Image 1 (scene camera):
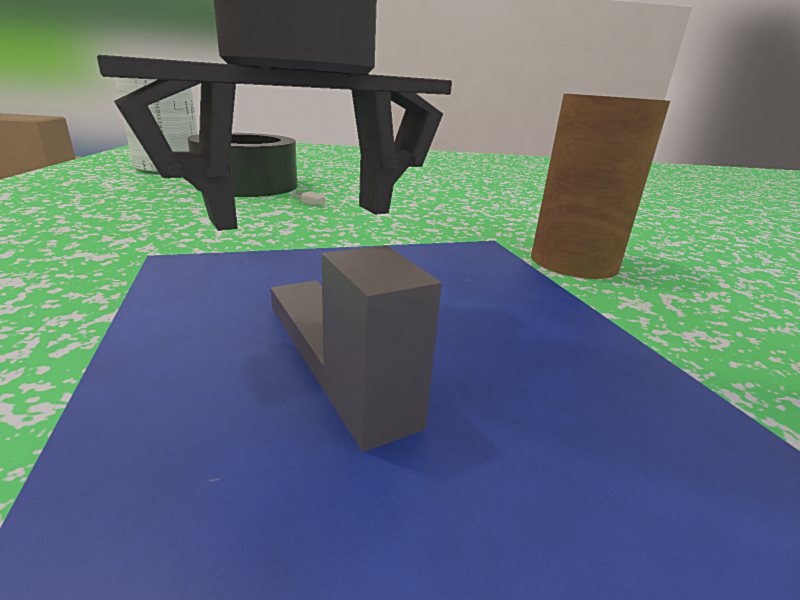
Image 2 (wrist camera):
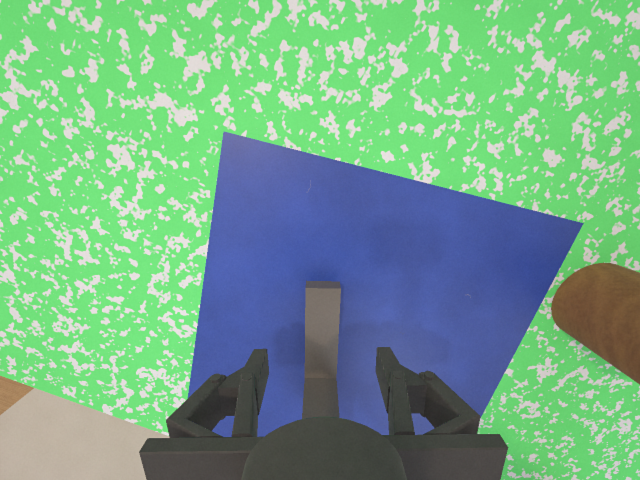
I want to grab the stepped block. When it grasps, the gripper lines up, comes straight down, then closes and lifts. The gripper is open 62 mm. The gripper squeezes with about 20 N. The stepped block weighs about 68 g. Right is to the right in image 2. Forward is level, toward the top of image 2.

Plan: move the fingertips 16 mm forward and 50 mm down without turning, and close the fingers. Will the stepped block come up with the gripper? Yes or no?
Yes

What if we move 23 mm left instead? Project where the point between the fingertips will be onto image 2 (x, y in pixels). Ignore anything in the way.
(282, 360)

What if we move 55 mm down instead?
(321, 309)
